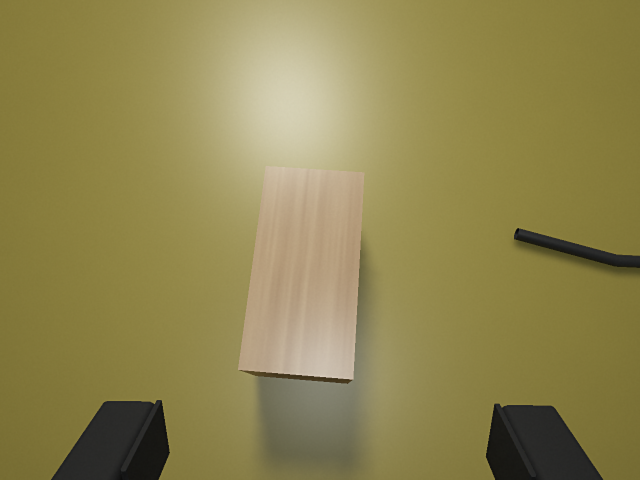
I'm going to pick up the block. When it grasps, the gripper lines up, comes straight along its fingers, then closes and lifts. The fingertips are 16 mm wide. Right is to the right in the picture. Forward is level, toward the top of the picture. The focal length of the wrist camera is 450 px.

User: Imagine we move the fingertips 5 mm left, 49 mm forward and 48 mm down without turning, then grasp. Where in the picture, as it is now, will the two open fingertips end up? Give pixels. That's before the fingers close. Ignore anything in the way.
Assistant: [210, 281] and [416, 282]

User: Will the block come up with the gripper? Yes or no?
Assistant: Yes

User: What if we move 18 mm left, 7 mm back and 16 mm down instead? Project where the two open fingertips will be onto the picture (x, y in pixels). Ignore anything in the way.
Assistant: [119, 449] and [406, 452]

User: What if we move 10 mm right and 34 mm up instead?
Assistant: [157, 437] and [615, 442]
